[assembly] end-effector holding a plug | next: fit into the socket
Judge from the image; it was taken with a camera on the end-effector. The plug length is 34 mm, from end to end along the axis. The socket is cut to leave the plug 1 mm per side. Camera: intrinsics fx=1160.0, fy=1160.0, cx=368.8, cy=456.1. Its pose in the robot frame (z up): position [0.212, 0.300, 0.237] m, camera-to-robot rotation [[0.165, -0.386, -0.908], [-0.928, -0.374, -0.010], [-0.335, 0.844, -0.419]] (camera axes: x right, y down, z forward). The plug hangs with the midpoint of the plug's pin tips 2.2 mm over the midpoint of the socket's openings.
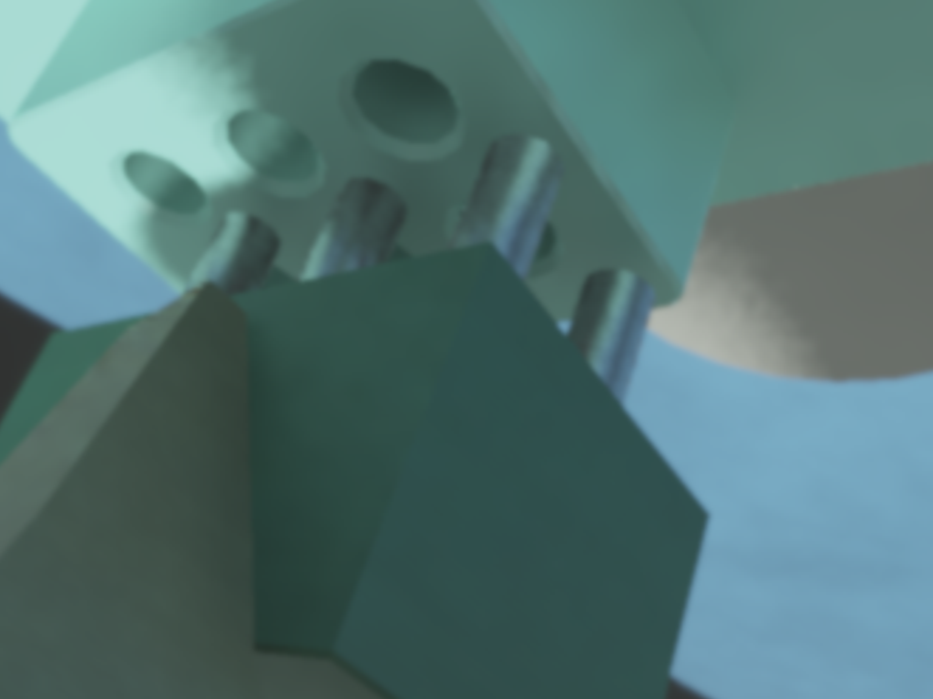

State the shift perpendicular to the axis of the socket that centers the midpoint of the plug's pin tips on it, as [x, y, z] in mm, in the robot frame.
[-2.4, 8.1, 0.0]
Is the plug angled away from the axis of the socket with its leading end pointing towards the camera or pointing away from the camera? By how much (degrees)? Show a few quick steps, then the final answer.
If it were straight, the plug would be seen about 55° from end-on
It's seen about 55° from end-on
Its back end leans 55 - 55 = 0°
Answer: 0 degrees
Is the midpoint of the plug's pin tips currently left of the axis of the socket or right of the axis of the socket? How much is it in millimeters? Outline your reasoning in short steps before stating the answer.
Leading end at x=424, y=262, socket at x=322, y=213
Gap along the axis ≈ 2.2 mm
Pushed straight in, it lands at x=434, y=237
Its miss has a component of 112.4 px right
Scale that way ≈ 14.26 px/mm
Offset = 112.4 / 14.26 = 7.9 mm
Answer: 7.9 mm right
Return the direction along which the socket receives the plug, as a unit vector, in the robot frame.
[0.00, 0.00, -1.00]
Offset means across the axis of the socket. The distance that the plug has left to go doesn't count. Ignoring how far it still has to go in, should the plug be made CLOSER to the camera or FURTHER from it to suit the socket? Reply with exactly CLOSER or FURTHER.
FURTHER
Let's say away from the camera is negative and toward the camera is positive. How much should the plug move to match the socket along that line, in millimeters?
-3.0 mm
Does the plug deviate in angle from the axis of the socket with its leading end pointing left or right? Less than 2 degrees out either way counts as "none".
none
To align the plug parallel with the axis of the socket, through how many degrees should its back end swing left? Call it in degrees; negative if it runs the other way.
0
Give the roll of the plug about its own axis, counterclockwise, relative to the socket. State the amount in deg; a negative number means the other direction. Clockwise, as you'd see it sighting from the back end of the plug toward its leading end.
0
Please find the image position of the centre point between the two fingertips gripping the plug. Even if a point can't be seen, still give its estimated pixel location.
x=341, y=448
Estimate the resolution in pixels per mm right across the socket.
14.1
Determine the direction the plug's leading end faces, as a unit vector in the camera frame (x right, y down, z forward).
[0.34, -0.84, 0.42]
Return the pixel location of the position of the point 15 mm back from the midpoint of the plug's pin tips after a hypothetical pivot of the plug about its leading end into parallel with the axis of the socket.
x=349, y=445
